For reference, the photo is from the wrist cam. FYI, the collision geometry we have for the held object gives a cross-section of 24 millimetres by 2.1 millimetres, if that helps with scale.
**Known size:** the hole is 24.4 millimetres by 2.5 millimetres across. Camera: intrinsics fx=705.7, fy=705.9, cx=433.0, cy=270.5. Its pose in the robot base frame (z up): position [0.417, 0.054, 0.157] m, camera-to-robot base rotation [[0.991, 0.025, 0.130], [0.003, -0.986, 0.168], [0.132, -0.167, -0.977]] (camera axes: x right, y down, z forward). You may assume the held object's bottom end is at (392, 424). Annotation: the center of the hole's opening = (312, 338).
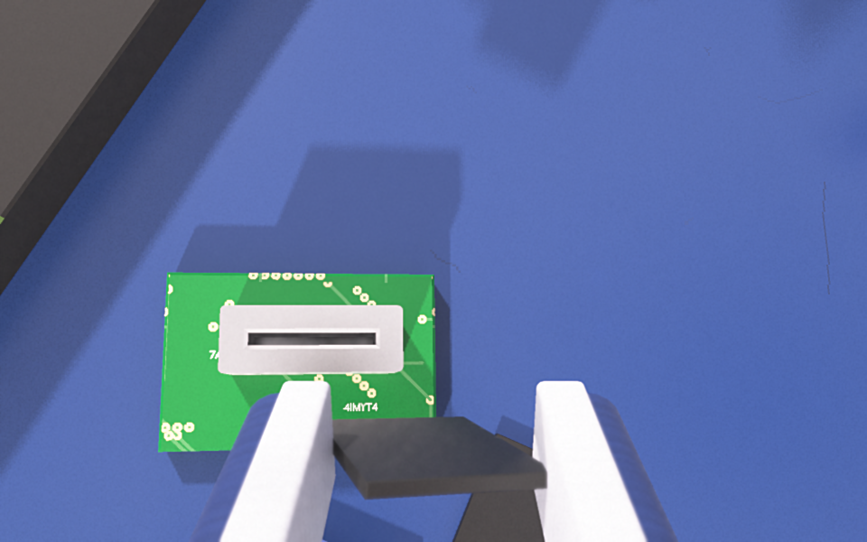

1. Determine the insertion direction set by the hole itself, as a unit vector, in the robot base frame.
[0.00, 0.00, -1.00]

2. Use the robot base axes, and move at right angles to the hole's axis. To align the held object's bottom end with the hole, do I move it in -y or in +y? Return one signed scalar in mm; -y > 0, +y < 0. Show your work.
Move right ≈ -13.9 mm, along [1.00, 0.00, 0.00]
Move down in the image ≈ -15.2 mm, along [0.00, -1.00, 0.00]
y: -13.9 × 0.0 + -15.2 × -1.0 = 15.2 mm
Answer: -15.2

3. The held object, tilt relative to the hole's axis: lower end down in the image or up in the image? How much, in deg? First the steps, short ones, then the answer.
Lower end at (392, 424)
30 mm back along its center line: (459, 480)
If it were straight, that would be at (412, 435)
The difference has a component of 45.8 px down in the image
At about 8.63 px/mm, that's 45.8 / 8.63 = 5.3 mm
Its upper end leans asin(5.3 / 30) = 10° that way, so its lower end points up in the image
Answer: 10° up

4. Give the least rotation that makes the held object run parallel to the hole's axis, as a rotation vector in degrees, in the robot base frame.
[-10, -11, 0]

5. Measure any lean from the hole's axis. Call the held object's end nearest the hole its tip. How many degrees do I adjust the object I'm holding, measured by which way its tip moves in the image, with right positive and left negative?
11°

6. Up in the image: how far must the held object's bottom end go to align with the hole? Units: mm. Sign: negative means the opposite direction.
15.2

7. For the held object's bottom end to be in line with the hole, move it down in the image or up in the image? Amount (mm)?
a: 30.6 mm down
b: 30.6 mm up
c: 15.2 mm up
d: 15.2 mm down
c

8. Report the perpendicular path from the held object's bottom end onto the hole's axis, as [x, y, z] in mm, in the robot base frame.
[-13.9, 15.1, 0.0]
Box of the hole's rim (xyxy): [247, 331, 376, 345]
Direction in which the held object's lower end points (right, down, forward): [-0.32, -0.02, 0.95]
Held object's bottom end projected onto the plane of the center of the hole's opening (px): (384, 419)
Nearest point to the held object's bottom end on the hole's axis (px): (307, 328)
